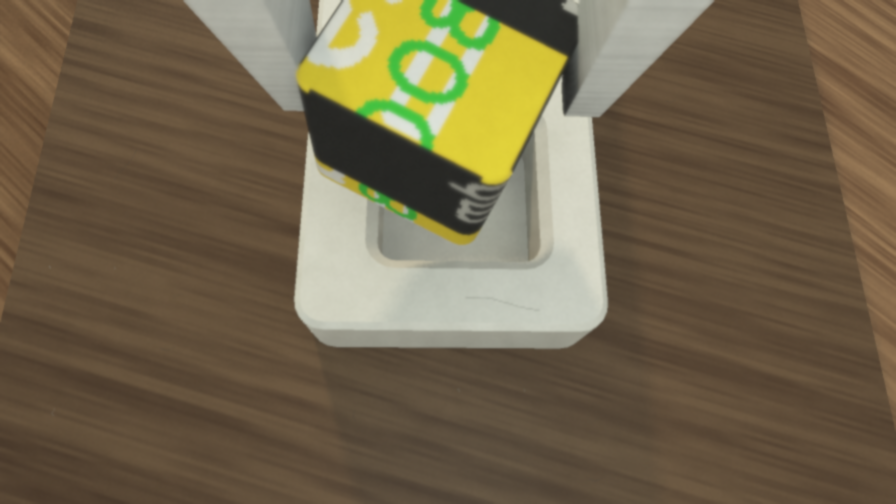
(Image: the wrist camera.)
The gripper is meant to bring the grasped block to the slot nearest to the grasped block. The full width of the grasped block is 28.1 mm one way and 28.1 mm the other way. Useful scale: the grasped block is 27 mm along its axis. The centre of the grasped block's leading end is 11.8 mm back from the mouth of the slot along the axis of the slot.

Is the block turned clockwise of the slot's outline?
Yes.
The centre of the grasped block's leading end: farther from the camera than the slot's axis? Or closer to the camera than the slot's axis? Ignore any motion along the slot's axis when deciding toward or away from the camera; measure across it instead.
Farther
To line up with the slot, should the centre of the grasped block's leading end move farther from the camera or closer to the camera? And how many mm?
Closer, 1.3 mm
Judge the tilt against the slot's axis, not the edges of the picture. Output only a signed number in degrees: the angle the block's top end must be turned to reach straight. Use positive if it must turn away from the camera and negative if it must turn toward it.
3
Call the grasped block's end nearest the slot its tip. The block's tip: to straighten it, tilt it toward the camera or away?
Toward, by 3°.
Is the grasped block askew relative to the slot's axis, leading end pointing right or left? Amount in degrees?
Left, 4 deg
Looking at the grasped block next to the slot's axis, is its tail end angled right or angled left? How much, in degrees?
Right, 4 deg
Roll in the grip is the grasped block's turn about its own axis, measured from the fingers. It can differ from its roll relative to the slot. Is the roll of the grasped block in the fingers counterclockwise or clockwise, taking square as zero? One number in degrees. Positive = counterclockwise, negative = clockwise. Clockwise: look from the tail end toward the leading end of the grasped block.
-26
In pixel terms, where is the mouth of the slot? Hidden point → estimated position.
[459, 181]
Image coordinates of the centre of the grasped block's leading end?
[429, 139]
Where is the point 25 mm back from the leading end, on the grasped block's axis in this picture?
[446, 52]
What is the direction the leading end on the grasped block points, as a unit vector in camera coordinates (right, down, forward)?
[-0.11, 0.26, 0.96]
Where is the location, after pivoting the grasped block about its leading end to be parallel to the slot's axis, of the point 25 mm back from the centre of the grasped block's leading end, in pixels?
[432, 40]
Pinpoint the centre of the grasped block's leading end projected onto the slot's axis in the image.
[464, 149]
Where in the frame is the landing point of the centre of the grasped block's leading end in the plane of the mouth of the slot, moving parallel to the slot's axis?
[428, 172]
